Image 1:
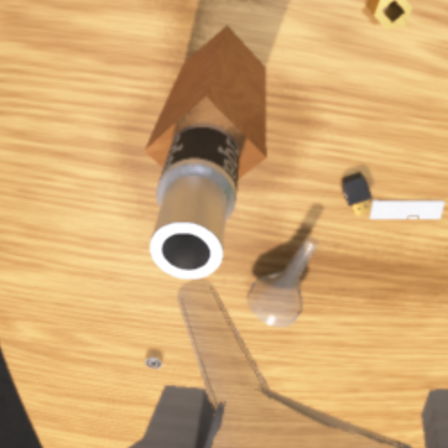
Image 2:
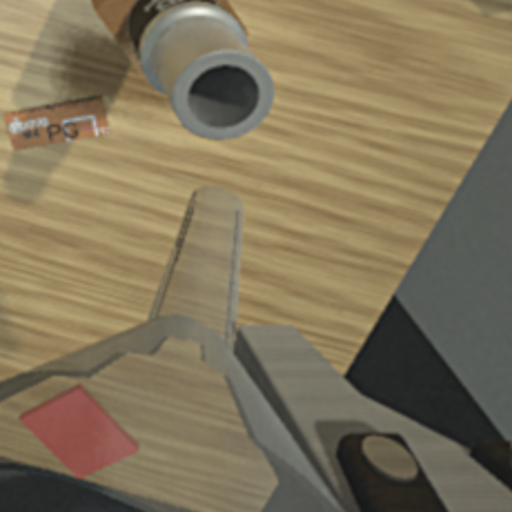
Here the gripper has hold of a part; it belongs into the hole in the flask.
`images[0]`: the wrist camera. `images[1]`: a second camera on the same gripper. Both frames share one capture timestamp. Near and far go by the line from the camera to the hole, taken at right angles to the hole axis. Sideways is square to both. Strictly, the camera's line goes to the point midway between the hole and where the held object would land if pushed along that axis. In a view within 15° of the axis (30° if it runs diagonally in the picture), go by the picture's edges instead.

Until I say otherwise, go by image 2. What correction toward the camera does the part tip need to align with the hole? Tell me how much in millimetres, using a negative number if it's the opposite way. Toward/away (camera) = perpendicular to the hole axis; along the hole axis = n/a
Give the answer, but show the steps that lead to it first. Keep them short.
Image 2: tip at (216, 208), hole at (223, 97)
Image 1: tip at (196, 294), hole at (186, 252)
Let g be the gap along the axis, d the offset away from image 2's camera, and s the offset to the right in image 2
s ≈ -12.1 mm
In image 2 it looks 16.8 mm out along the axis: 0.47 g + 0.88 d + 0.08 s = 16.8
In image 1 it looks 9.7 mm out along the axis: 0.66 g - 0.48 d + 0.58 s = 9.7
Solving: g = 28.8 mm, d = 4.8 mm
Answer: 4.8

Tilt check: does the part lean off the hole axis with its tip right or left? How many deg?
Right, 19°

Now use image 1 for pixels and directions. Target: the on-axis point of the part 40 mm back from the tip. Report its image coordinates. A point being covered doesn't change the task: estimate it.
(254, 425)

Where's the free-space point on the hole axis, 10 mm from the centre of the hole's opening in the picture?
(182, 274)

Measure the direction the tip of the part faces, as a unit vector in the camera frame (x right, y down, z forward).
[-0.45, -0.44, 0.78]

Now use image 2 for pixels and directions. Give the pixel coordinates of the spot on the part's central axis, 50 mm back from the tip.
(166, 445)

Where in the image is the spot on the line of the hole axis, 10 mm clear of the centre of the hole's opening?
(236, 116)

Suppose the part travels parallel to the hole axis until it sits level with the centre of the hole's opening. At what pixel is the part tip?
(183, 136)

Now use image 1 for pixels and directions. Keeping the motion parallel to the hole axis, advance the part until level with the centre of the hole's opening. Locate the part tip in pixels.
(205, 223)

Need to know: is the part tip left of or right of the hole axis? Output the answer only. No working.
Right

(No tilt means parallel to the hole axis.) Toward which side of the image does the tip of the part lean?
Left

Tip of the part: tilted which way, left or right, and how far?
19° to the left
